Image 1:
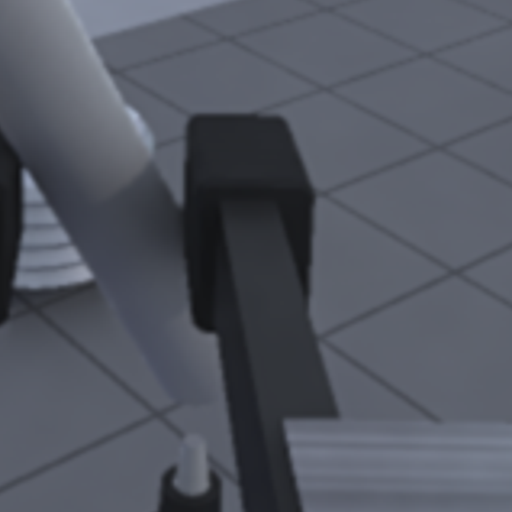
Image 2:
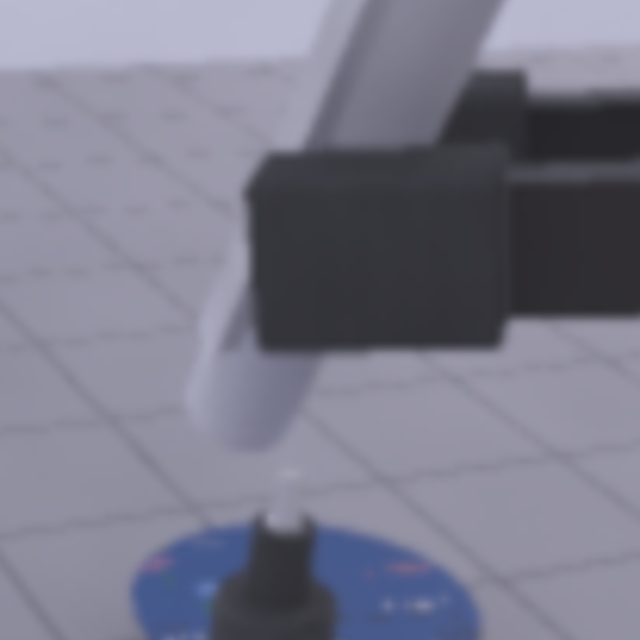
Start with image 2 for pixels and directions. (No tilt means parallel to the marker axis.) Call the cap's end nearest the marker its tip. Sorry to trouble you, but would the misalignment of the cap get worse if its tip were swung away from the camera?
Yes

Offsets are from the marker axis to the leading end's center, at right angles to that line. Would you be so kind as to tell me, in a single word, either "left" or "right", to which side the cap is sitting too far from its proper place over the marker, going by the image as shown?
left

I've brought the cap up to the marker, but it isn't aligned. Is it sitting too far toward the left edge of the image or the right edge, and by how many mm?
The left edge, 5.1 mm

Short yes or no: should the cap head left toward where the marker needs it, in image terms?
No

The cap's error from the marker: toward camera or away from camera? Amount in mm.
Away from camera, 1.9 mm.

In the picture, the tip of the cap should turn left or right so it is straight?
right

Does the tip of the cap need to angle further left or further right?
Further right
